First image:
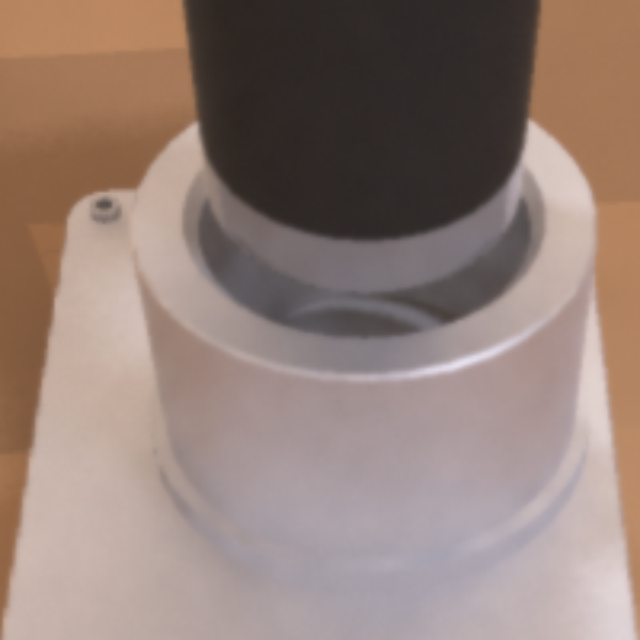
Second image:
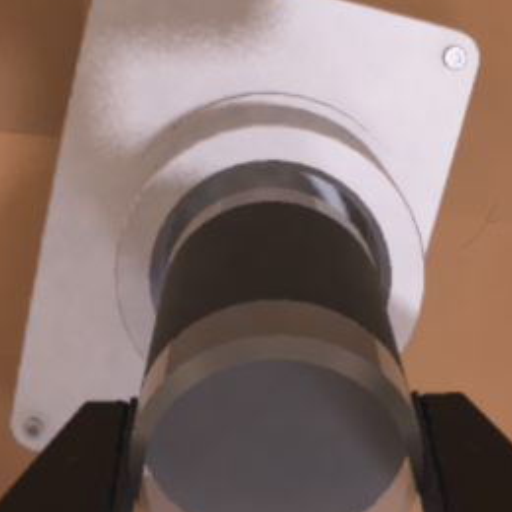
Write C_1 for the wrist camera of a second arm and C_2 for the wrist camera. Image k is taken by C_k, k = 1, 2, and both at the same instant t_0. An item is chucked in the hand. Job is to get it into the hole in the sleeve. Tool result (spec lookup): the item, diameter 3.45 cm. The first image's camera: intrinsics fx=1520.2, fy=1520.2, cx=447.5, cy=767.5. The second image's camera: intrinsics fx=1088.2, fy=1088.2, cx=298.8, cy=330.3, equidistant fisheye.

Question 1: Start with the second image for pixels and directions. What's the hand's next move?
Tilt the item's back end 6 degrees nearer to the camera, pivoting on its leading end. Then guide it straight in.
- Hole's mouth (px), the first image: (364, 212)
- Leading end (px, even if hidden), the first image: (364, 189)
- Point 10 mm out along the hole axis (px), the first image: (362, 133)
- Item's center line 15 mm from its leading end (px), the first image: (363, 72)
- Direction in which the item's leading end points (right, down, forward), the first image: [-0.04, 0.45, 0.89]
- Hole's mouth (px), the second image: (270, 280)
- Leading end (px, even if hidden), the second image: (270, 284)
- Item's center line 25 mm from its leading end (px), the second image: (272, 348)
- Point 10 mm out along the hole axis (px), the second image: (271, 297)
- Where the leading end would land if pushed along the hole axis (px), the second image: (270, 279)
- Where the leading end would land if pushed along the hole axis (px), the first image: (364, 212)
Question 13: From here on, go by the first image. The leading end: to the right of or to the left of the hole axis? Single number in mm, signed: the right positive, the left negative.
0.0
